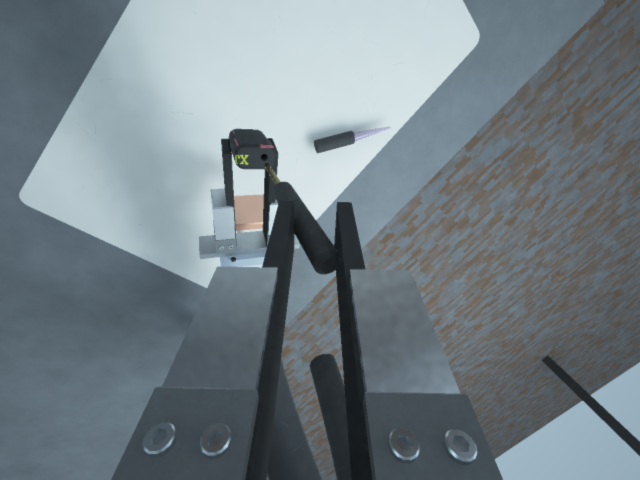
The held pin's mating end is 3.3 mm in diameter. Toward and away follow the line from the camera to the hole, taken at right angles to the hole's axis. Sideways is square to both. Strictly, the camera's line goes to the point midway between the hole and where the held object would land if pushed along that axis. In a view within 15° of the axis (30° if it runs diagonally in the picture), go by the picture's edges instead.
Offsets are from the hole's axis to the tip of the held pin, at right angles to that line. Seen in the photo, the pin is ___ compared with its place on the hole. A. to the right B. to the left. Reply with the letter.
B

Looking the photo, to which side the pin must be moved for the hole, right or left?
Right

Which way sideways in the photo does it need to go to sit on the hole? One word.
right

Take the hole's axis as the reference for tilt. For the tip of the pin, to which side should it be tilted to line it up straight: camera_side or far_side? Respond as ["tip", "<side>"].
["tip", "far_side"]

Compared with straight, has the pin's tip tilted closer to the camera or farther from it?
Closer to the camera.
